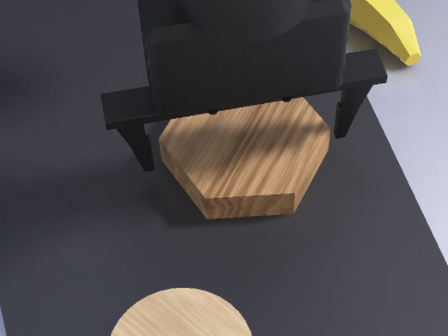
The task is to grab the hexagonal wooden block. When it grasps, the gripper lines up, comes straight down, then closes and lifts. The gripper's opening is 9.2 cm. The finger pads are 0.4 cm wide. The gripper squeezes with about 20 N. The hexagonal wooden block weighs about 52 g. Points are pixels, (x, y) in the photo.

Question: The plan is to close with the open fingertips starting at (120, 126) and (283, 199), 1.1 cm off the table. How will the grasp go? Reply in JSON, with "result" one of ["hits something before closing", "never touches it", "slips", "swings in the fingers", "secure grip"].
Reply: {"result": "hits something before closing"}
